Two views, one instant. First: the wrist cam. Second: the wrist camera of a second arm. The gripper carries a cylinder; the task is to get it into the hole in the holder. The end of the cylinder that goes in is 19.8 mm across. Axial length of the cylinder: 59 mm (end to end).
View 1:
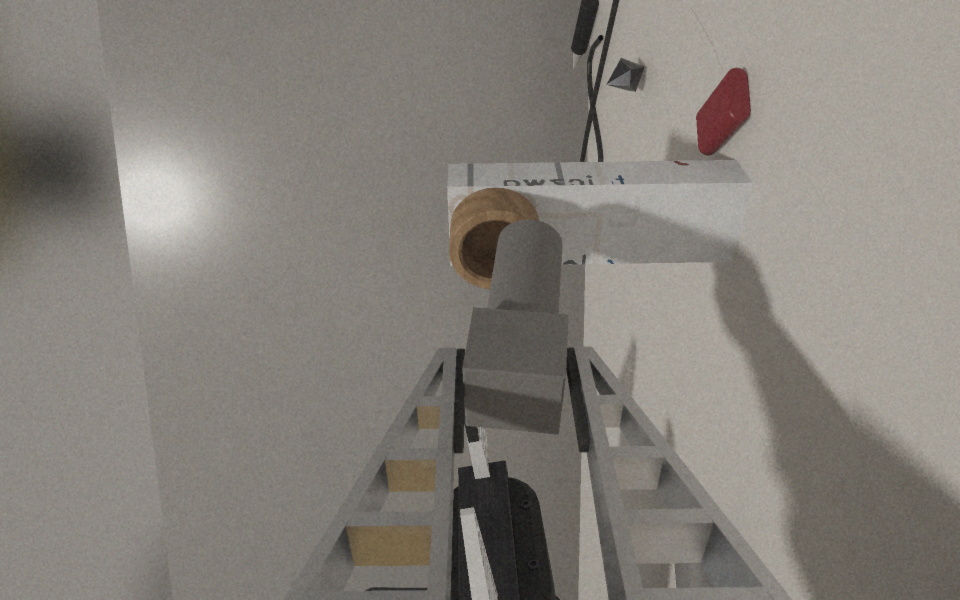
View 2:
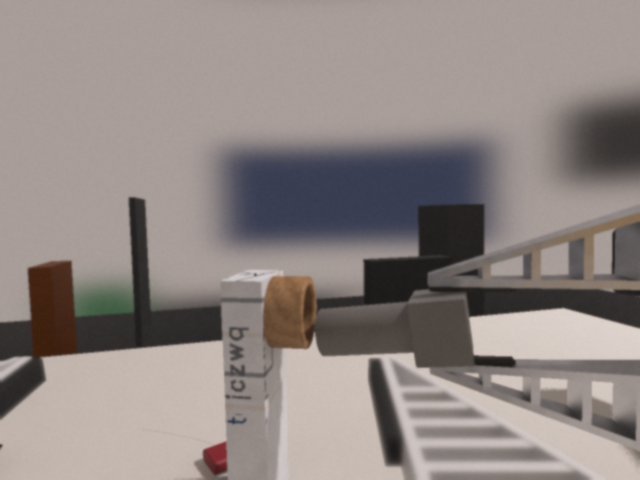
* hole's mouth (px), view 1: [496, 252]
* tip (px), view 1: [530, 244]
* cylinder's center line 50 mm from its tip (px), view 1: [515, 375]
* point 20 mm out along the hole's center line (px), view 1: [498, 290]
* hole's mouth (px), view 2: [309, 312]
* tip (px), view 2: [323, 332]
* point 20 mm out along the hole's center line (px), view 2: [358, 313]
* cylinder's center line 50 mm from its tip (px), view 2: [444, 325]
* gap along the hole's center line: 5 mm
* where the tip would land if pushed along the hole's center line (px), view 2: [312, 332]
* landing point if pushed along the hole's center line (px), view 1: [528, 236]
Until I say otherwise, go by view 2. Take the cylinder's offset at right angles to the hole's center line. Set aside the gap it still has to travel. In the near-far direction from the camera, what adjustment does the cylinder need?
Move it nearer the camera.
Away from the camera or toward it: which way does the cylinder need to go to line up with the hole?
toward
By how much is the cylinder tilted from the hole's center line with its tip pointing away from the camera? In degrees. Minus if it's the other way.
11
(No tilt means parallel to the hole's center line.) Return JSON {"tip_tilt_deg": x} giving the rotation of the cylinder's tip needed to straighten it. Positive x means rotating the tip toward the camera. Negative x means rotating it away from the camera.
{"tip_tilt_deg": 11}
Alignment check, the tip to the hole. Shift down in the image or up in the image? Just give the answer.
up
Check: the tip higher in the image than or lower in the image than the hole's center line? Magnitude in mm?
lower, 8 mm
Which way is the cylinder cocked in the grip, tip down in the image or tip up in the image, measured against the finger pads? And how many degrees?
down, 7 degrees
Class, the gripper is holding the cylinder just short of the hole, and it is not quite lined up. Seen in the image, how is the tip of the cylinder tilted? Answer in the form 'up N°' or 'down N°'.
down 5°
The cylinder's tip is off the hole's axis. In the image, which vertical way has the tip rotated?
Down
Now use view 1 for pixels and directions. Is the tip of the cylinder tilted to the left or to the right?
The tip is tilted to the right.
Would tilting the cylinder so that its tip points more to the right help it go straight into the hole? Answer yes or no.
no
